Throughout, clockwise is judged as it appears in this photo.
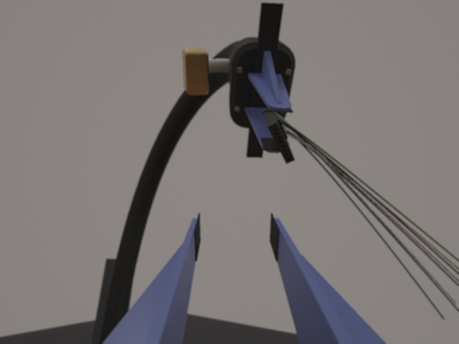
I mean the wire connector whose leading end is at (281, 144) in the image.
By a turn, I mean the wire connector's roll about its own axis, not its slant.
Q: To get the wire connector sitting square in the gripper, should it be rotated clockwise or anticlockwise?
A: Clockwise
